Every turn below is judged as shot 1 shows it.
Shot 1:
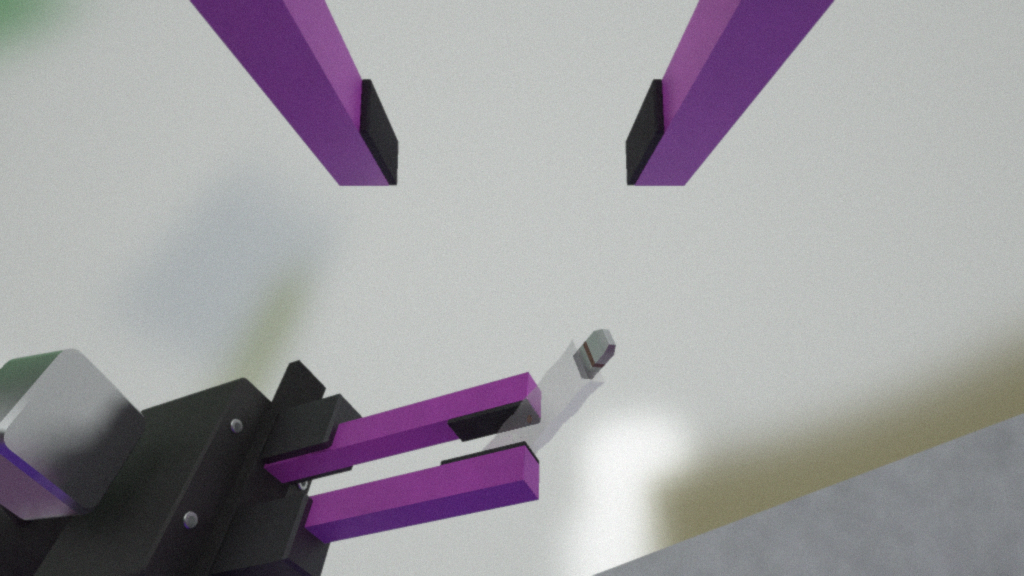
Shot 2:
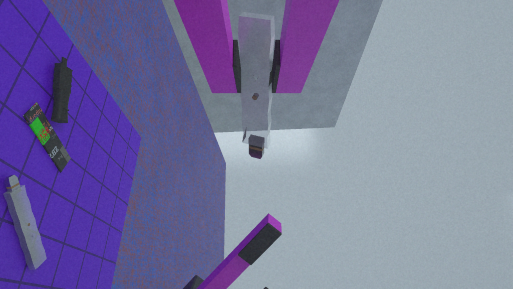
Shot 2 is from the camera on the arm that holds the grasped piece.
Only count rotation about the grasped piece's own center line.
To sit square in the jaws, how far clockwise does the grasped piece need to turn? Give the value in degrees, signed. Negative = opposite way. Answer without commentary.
20

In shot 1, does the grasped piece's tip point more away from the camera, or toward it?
toward
